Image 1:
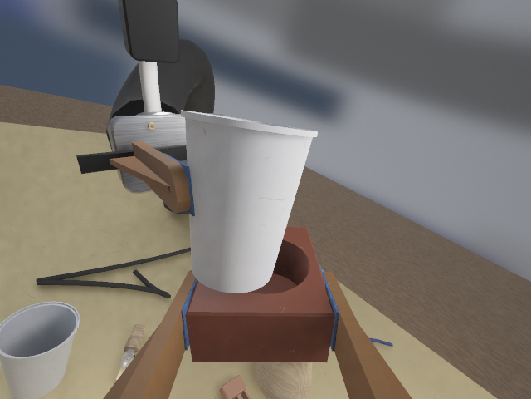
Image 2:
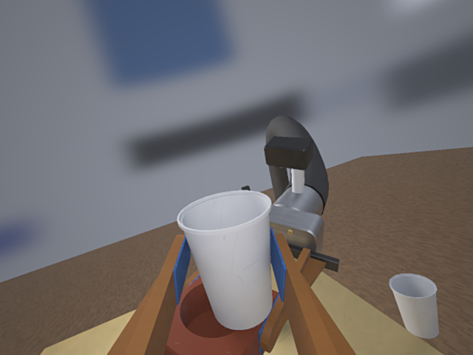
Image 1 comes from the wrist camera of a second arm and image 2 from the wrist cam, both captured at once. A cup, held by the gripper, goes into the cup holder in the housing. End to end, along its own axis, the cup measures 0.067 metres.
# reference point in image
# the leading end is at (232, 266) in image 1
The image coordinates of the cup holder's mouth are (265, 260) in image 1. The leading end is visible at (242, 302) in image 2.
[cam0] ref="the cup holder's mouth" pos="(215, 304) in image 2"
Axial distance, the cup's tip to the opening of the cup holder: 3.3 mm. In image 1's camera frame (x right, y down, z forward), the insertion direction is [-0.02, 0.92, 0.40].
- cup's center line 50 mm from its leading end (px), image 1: (245, 163)
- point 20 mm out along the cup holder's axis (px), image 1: (266, 227)
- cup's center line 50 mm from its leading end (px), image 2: (229, 233)
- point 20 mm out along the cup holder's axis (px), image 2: (214, 278)
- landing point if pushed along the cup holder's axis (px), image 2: (242, 306)
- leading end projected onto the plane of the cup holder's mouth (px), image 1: (233, 271)

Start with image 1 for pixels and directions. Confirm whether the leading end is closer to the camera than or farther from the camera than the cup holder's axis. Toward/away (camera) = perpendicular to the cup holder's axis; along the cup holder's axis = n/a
closer

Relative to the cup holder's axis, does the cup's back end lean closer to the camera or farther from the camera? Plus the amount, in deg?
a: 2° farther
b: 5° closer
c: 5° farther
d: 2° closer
c

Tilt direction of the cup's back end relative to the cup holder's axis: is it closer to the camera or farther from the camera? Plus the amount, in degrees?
farther, 5°

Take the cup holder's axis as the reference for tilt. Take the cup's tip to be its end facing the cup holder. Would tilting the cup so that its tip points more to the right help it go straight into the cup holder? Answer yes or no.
yes
